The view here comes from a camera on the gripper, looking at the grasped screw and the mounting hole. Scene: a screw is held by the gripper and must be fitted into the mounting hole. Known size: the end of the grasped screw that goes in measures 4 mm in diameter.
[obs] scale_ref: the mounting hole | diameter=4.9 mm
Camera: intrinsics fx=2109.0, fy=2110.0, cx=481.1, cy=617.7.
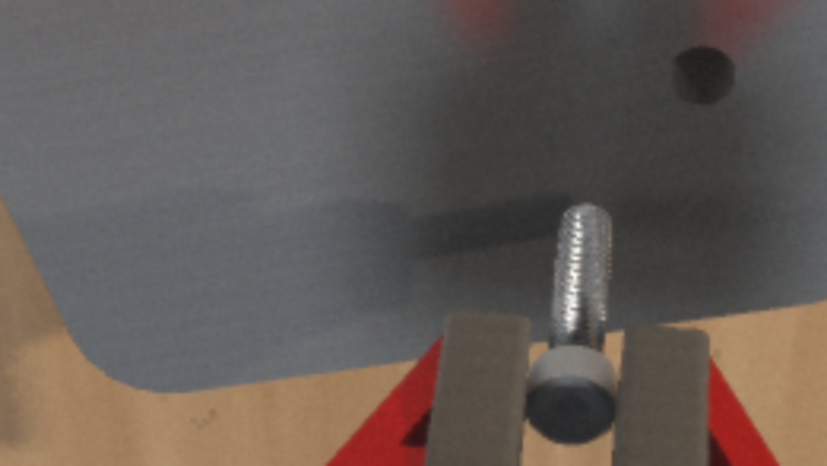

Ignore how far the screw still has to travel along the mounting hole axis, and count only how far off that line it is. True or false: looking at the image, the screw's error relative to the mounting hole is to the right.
False
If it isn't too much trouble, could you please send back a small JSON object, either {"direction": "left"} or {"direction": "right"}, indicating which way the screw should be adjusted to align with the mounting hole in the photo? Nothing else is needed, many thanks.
{"direction": "right"}
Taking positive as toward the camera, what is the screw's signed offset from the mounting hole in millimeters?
-11.8 mm
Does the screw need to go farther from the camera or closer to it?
Closer to the camera, by 11.8 mm.
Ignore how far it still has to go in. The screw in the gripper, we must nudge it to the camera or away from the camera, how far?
To the camera, 11.8 mm.
